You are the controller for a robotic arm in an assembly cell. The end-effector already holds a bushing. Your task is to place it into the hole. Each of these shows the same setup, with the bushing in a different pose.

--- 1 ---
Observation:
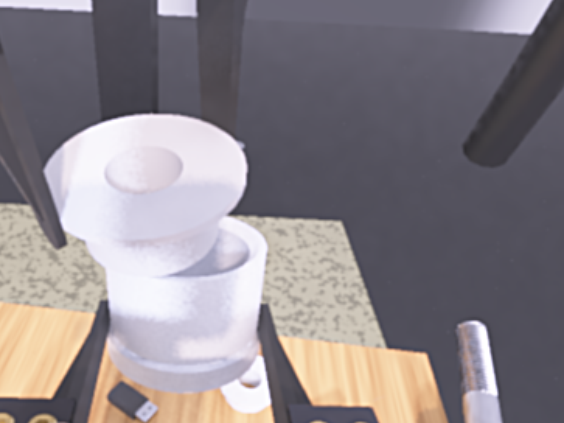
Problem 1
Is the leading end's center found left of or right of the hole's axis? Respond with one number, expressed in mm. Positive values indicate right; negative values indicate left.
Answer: -8.3
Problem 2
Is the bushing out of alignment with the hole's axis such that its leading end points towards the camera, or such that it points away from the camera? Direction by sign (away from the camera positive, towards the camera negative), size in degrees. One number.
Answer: 18.7
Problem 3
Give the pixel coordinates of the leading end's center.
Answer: (152, 227)

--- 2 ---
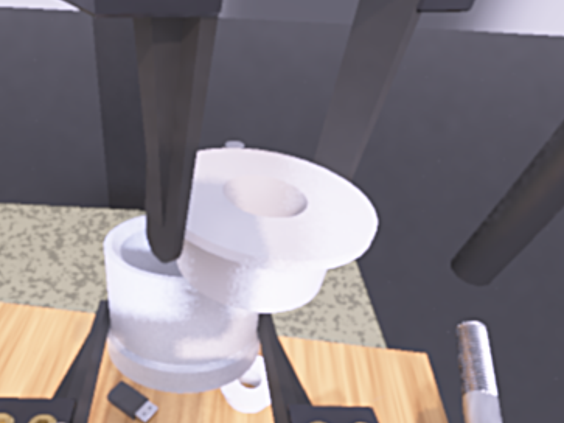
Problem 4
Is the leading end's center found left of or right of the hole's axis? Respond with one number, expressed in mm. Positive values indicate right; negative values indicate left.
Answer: 15.3
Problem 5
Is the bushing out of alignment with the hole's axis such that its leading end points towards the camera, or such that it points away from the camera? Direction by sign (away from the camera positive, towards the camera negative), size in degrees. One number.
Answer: 8.4
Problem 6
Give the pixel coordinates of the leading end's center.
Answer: (248, 262)

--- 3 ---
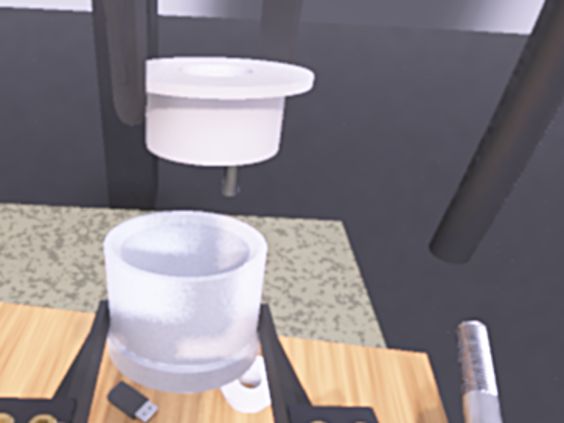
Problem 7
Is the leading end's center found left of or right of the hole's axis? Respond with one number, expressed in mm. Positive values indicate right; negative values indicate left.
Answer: 5.9
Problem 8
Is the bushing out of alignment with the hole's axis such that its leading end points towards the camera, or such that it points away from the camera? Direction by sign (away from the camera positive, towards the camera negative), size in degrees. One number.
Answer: 1.7
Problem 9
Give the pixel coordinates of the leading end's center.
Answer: (212, 144)

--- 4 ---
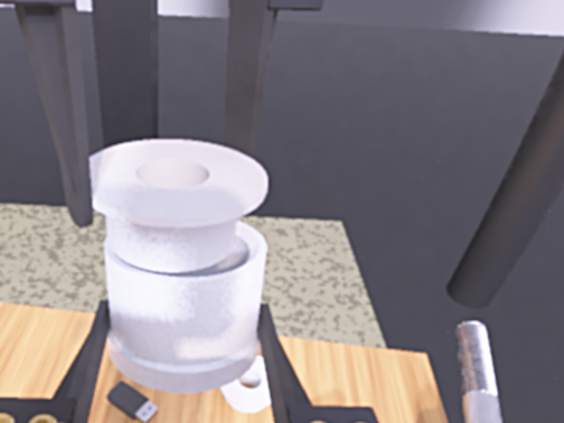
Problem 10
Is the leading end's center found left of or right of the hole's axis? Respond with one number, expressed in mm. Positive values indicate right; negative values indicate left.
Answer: -3.5
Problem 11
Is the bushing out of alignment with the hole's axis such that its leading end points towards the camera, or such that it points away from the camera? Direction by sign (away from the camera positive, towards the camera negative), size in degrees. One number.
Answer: 6.2
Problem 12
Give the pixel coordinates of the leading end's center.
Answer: (171, 235)

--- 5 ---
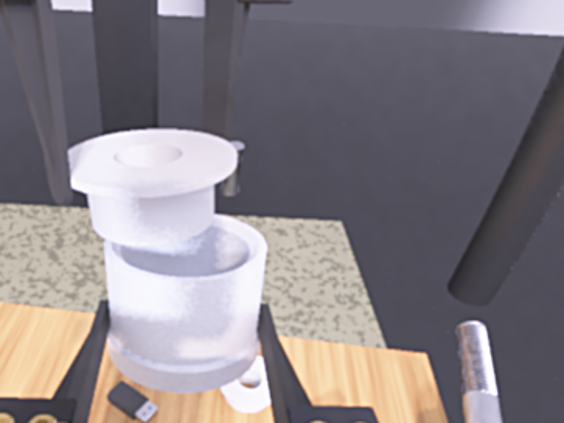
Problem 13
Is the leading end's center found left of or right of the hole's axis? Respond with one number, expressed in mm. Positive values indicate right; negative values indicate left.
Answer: -8.5
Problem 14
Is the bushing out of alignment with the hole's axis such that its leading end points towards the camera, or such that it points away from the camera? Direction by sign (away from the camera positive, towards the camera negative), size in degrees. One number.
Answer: 3.1
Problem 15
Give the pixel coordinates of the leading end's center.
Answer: (153, 216)

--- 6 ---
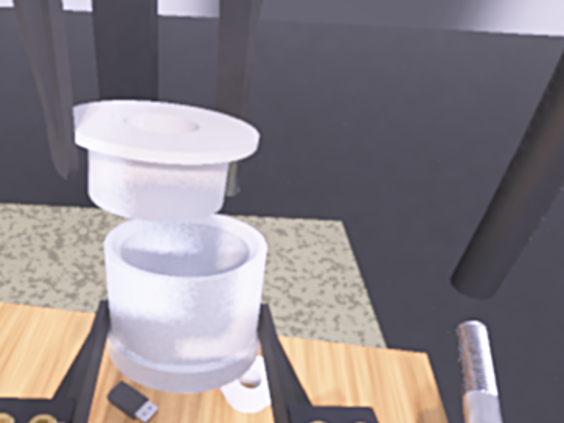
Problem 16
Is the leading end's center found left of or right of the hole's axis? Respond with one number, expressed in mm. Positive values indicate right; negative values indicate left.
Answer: -7.2
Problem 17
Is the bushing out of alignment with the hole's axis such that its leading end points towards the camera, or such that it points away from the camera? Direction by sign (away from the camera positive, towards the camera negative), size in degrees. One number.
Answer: 1.6
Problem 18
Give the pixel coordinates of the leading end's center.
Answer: (156, 194)

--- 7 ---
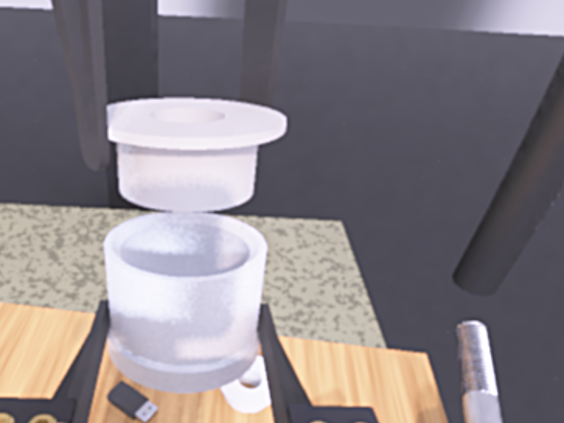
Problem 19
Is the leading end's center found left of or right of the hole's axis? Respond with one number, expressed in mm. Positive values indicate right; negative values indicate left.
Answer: 0.0
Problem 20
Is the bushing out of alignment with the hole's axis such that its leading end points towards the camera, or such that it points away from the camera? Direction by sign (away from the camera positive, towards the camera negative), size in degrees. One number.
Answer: 0.0
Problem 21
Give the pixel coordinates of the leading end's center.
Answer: (186, 187)

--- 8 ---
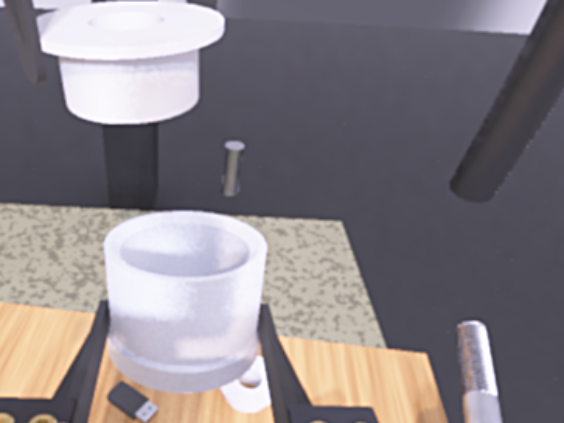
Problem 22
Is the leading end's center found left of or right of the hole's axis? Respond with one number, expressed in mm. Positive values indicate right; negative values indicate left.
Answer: -12.8
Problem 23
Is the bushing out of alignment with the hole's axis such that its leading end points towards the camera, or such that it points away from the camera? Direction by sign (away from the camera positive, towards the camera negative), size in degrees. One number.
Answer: 10.2
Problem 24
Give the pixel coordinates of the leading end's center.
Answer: (133, 97)
